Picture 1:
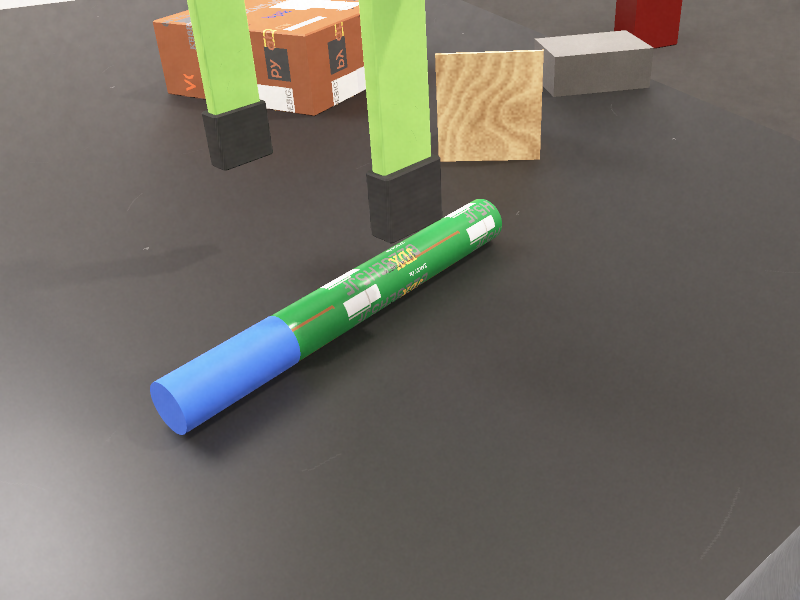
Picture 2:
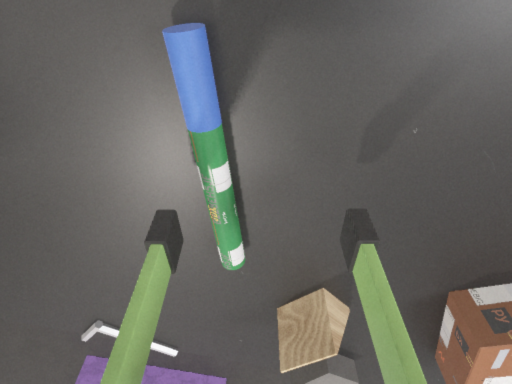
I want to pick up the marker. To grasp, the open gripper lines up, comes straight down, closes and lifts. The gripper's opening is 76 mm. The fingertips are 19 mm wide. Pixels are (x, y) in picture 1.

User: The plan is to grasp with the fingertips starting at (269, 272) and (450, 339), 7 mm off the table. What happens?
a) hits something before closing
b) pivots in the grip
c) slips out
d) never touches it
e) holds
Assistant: e
